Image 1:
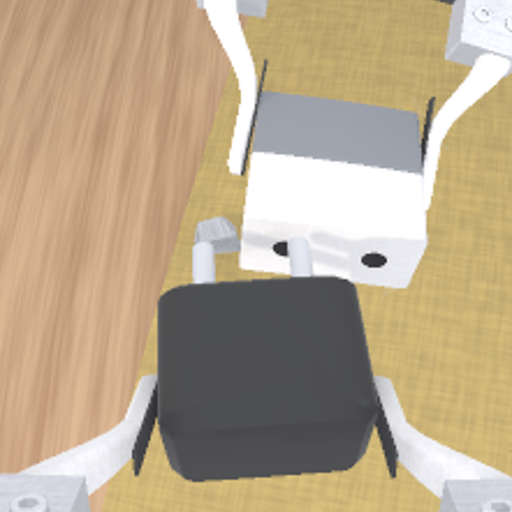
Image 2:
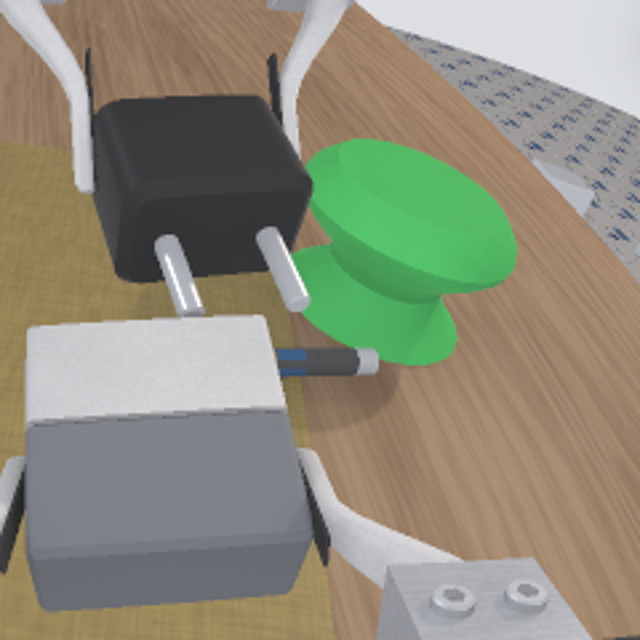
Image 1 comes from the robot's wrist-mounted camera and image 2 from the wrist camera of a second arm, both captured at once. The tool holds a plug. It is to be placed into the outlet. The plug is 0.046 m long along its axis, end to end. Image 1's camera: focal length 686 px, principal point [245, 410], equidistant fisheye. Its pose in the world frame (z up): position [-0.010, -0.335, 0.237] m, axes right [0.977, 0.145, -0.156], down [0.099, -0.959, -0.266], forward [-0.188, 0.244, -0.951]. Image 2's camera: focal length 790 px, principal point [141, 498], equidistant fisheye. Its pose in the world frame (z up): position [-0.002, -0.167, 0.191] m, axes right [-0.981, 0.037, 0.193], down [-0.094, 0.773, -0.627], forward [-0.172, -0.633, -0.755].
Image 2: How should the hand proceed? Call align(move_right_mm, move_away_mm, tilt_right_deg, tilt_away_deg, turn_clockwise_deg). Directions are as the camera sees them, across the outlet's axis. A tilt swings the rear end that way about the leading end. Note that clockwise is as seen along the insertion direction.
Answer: align(-17.8, 3.1, 8, 7, 4)

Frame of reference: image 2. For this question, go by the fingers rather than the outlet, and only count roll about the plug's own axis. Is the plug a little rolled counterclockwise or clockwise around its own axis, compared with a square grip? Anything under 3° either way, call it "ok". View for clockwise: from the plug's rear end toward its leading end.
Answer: ok
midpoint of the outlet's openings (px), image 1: [330, 254]
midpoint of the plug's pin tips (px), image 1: [250, 244]
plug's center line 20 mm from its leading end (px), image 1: [258, 325]
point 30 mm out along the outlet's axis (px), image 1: [324, 382]
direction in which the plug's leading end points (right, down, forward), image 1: [-0.07, -0.89, 0.46]
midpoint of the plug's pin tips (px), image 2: [247, 311]
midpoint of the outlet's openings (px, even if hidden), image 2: [146, 359]
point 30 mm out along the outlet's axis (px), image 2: [133, 243]
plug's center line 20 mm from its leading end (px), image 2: [213, 227]
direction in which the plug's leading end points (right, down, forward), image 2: [0.23, 0.88, -0.42]
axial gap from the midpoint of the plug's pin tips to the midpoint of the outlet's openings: 4.3 mm
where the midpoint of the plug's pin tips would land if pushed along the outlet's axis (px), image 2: [251, 329]
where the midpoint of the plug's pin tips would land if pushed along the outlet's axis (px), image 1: [252, 227]

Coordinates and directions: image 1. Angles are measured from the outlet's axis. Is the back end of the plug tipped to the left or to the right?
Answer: right

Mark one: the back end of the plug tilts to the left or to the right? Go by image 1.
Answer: right
